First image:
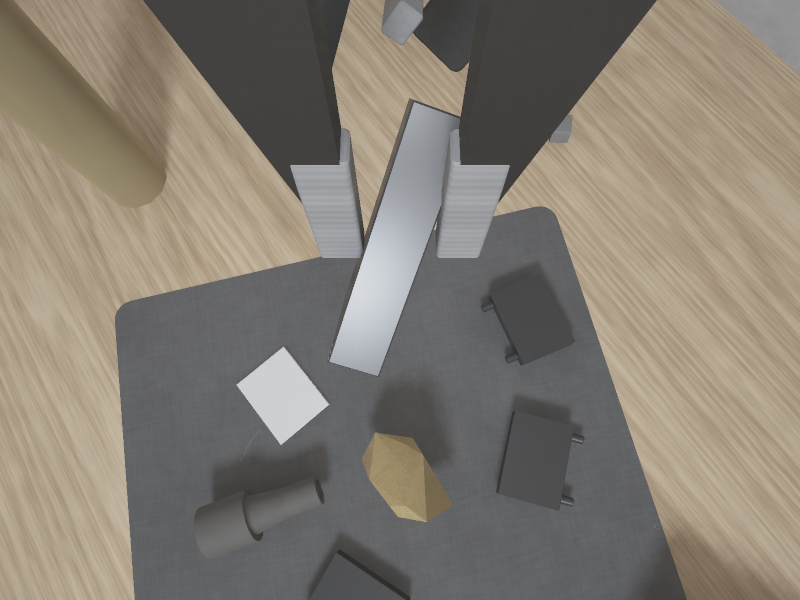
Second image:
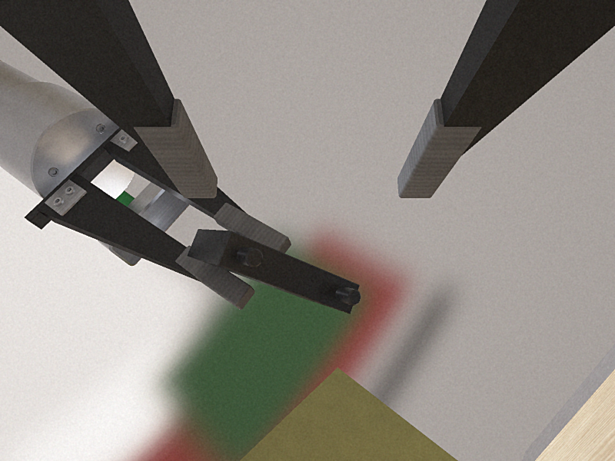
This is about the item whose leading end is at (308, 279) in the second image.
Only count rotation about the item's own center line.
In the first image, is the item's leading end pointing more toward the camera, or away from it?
away
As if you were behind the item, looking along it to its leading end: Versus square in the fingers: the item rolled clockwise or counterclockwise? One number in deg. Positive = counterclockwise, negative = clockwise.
-18.7
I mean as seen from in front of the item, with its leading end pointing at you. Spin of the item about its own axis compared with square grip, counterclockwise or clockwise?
counterclockwise
